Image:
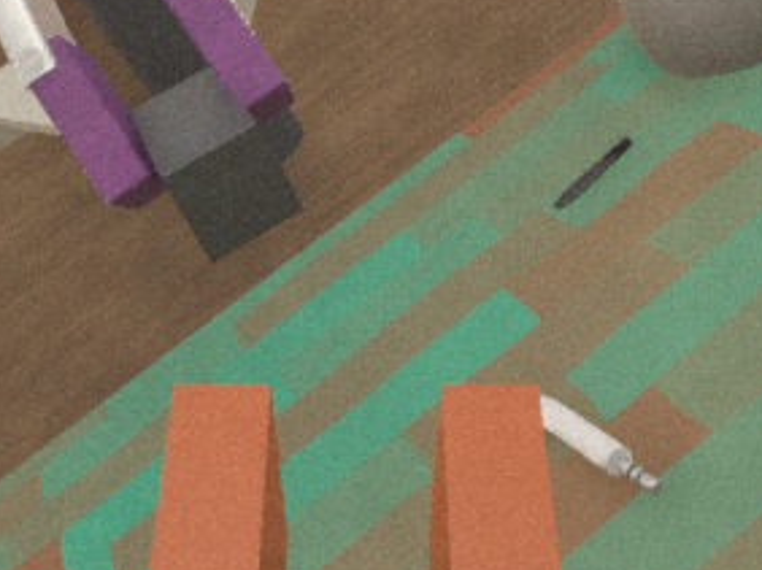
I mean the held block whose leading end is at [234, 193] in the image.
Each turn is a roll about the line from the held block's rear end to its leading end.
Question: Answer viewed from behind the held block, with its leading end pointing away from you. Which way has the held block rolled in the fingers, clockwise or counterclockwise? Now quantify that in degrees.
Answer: counterclockwise, 6°
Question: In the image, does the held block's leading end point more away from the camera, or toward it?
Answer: toward
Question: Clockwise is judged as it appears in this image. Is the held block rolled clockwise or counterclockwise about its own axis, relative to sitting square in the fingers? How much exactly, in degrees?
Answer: clockwise, 6°
